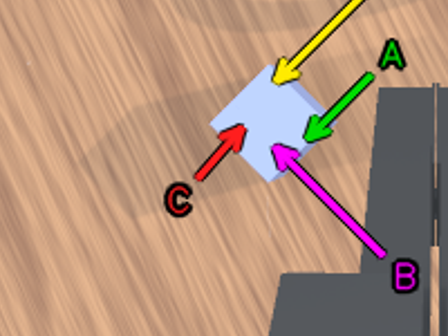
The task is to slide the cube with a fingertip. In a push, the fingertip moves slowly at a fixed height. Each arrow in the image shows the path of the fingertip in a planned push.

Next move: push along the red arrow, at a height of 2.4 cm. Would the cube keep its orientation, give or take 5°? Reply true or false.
false
